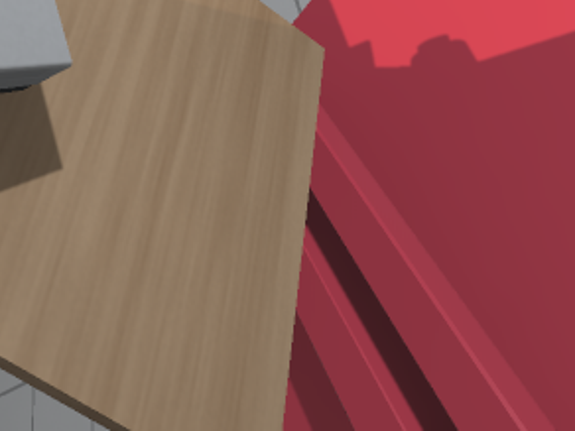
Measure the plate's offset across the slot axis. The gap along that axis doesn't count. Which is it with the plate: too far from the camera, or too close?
Too close to the camera, 0.8 mm.
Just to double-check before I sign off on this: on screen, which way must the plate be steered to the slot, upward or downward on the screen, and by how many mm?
Downward, 1.2 mm
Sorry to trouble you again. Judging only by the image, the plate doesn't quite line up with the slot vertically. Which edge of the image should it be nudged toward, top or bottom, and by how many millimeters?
Bottom, 1.2 mm
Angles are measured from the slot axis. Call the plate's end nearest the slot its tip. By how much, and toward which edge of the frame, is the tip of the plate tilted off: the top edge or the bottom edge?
13° toward the bottom edge
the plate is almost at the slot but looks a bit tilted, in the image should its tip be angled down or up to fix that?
its tip should be angled up.
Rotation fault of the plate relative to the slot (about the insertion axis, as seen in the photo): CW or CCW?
CW
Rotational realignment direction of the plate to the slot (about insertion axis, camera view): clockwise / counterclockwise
counterclockwise
